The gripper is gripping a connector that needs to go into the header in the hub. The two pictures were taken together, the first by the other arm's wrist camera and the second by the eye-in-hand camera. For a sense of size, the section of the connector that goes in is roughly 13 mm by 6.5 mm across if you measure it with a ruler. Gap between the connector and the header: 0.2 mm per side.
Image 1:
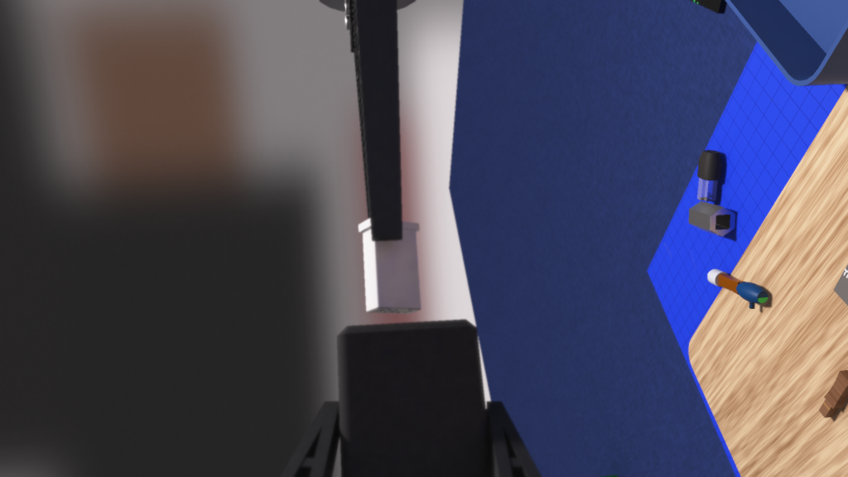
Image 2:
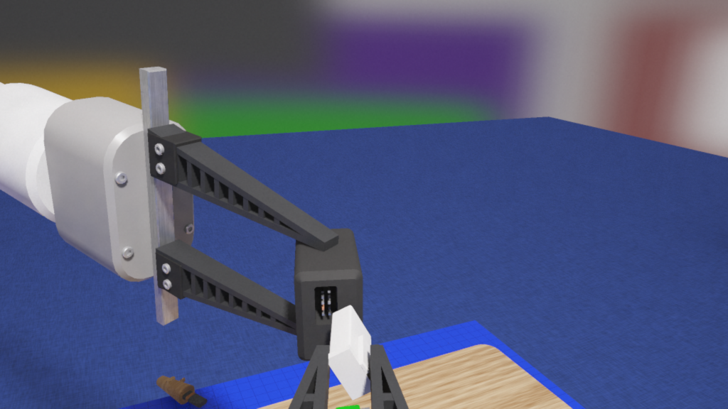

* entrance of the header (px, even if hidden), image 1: (383,330)
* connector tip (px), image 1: (394,311)
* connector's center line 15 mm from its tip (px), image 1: (390,254)
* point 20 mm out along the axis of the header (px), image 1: (379,252)
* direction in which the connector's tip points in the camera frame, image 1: [0.07, 0.96, -0.27]
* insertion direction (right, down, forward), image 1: [0.08, 0.93, -0.35]
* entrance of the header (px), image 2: (326,305)
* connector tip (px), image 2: (351,325)
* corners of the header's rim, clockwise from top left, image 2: (314,287), (337,285), (337,323), (315,325)
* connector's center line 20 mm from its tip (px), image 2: (351,367)
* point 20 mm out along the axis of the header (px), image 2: (328,343)
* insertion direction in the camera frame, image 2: [-0.10, -0.34, 0.93]
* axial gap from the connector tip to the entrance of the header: 6.6 mm
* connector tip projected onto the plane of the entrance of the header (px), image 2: (350,313)
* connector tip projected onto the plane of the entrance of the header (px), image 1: (395,336)

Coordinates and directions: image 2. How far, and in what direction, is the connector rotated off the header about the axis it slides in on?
28.2 degrees counterclockwise

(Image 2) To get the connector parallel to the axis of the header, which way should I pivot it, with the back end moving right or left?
right

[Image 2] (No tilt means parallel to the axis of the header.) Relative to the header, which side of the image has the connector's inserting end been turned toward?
Right

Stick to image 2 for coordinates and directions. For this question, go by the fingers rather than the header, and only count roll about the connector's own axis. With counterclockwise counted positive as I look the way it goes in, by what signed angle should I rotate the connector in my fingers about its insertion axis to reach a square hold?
-28.2°

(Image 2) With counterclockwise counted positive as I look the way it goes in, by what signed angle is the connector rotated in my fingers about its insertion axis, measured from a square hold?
28.2°

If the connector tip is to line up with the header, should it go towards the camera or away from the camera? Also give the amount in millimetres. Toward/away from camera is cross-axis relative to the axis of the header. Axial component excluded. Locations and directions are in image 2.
towards, 3.8 mm

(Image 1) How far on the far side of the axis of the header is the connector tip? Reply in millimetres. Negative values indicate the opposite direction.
7.5
